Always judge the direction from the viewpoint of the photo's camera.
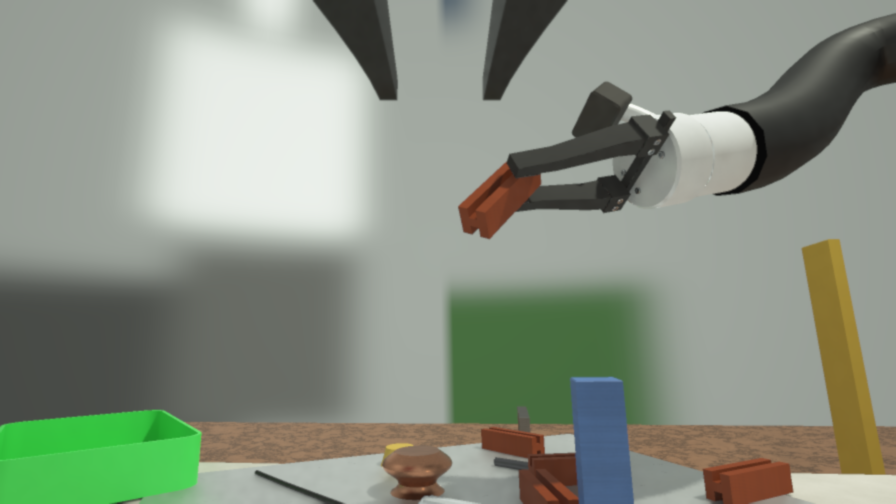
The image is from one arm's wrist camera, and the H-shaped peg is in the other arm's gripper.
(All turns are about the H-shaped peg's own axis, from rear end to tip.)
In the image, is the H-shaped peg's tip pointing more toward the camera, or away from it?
Toward
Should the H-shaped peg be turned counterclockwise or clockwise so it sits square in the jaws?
Clockwise
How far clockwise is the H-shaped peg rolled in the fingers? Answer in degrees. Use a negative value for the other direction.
-24
